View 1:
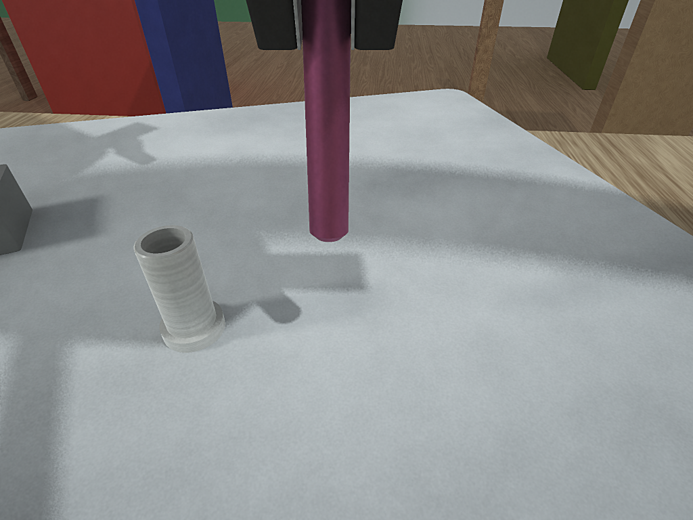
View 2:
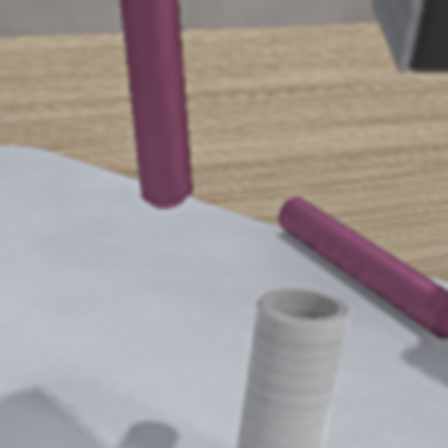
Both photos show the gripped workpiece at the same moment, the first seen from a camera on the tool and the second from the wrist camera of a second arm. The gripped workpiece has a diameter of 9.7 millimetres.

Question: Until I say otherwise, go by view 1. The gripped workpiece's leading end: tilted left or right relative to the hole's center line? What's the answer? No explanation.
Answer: Left
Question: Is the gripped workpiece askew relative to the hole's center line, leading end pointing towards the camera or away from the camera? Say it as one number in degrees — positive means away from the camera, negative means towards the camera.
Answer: -11
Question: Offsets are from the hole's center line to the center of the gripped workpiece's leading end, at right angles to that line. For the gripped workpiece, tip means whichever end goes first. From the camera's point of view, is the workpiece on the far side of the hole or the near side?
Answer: The near side
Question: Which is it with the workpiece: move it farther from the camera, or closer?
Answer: Move it farther from the camera, 15.4 mm.
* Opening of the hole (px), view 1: (163, 240)
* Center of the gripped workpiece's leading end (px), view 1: (329, 236)
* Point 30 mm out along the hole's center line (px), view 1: (123, 127)
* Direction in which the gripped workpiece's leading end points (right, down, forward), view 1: [-0.01, 0.89, 0.46]
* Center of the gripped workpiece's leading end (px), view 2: (167, 201)
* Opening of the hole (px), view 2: (303, 304)
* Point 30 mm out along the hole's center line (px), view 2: (339, 96)
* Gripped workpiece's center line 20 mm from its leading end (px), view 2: (157, 86)
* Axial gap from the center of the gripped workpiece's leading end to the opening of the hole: 3.0 mm
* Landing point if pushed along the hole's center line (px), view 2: (166, 218)
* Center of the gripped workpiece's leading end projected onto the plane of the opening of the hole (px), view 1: (329, 246)
